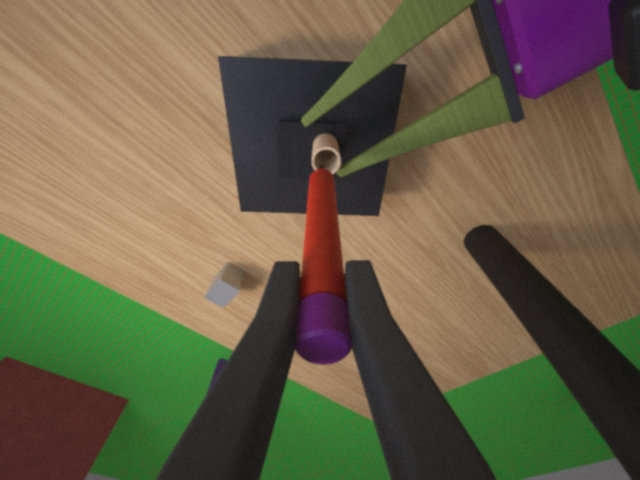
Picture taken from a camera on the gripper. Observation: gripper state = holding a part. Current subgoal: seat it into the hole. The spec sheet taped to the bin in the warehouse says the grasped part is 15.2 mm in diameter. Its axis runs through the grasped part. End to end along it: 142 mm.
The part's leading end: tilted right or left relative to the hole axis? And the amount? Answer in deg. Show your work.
Leading end at (321, 166)
50 mm back along its center line: (321, 197)
If it were straight, that would be at (322, 196)
The difference has a component of 0.2 px left
At about 1.84 px/mm, that's 0.2 / 1.84 = 0.1 mm
Its rear end leans asin(0.1 / 50) = 0° that way
Answer: 0°
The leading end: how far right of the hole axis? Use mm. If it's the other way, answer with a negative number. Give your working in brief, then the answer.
Leading end at (321, 166), hole at (326, 161)
Gap along the axis ≈ 10.2 mm
Pushed straight in, it lands at (321, 161)
Its miss has a component of 4.7 px left
Scale that way ≈ 1.37 px/mm
Offset = 4.7 / 1.37 = 3.4 mm
Answer: -3.4
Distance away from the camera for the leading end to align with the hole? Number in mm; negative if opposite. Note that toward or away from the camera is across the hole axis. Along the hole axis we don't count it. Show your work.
Leading end at (321, 166), hole at (326, 161)
Gap along the axis ≈ 10.2 mm
Pushed straight in, it lands at (321, 161)
Its miss has a component of 0.4 px closer to the camera
Scale that way ≈ 1.36 px/mm
Offset = 0.4 / 1.36 = 0.3 mm
Answer: 0.3
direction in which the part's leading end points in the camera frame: [0.00, -0.57, 0.82]
